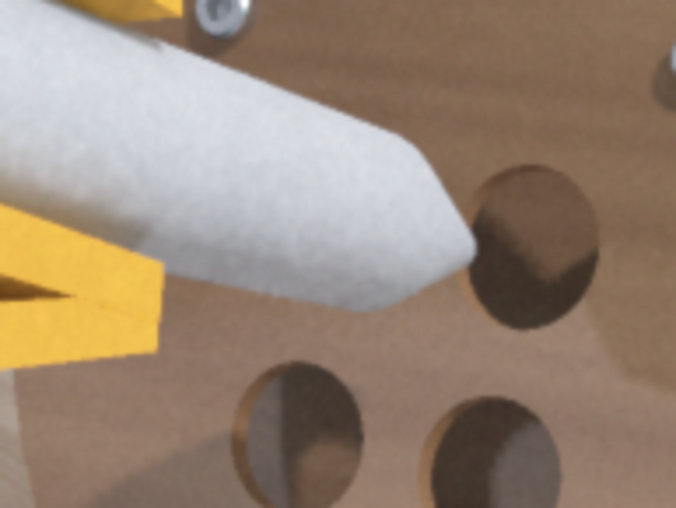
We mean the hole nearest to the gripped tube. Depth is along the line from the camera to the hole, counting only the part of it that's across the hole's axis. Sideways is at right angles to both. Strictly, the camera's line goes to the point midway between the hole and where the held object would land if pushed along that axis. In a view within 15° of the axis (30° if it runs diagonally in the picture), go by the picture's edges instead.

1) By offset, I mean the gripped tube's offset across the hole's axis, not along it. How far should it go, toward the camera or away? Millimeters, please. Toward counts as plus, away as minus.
-1.3 mm
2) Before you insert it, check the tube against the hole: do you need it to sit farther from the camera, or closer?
Farther
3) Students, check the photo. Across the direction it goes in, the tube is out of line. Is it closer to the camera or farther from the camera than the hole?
Closer
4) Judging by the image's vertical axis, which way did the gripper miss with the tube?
Down
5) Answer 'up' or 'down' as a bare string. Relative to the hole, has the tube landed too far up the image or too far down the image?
down
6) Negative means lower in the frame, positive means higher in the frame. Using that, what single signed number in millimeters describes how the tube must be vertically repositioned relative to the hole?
+1.7 mm
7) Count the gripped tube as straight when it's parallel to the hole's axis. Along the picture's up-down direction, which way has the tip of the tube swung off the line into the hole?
Upward
